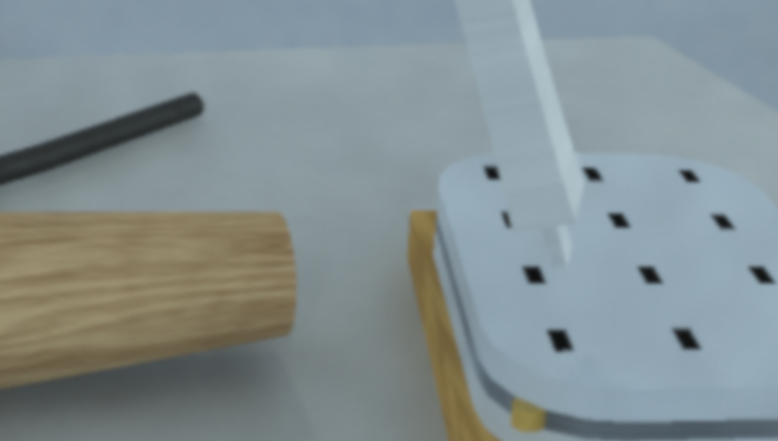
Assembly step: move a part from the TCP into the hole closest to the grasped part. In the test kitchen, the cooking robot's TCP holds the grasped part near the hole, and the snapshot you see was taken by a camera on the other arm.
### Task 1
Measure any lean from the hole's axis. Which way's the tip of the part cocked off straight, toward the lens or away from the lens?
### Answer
Away
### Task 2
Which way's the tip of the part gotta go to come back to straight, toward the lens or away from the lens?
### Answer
Toward
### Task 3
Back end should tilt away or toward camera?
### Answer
away
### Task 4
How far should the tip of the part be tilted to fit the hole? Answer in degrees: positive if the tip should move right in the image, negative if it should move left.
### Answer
-19°
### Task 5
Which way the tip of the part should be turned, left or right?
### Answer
It should be turned to the left.
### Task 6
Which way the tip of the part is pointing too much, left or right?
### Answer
It points too much to the right.
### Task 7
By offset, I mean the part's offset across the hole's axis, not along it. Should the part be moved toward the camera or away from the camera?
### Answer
toward the camera
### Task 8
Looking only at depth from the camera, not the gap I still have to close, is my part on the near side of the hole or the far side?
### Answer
It's on the far side.
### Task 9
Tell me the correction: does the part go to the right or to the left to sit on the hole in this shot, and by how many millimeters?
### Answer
To the right, 1.0 millimeters
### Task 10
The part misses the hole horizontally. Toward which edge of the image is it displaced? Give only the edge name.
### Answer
left
